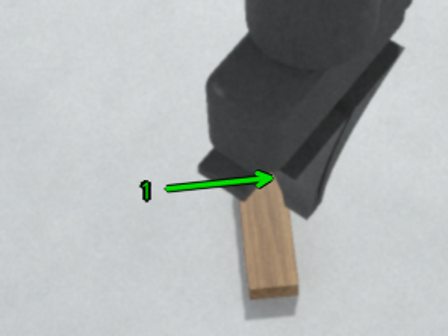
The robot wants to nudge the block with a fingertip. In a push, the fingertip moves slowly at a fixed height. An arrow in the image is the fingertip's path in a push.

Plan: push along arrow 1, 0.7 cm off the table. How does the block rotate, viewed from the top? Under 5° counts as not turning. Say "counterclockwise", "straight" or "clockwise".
clockwise
